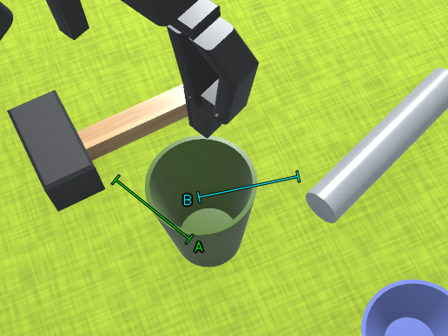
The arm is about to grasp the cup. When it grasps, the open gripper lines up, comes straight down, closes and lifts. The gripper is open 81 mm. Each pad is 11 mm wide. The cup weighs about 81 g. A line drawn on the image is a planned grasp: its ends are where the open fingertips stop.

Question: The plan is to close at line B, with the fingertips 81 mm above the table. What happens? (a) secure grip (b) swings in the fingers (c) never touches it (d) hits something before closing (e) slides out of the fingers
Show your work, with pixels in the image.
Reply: Open fingertips: [198, 197] and [298, 176]
Way in: clear.
The fingers overlap it by 23 mm from their tips.
Width at the pads: 6 mm
Once gripped, the pads press on it about 5° from head-on.
Weight: about 81 g
Center of mass: [205, 213], 39 mm horizontally from the middle of where it's gripped
The pads can hold that.
Answer: a
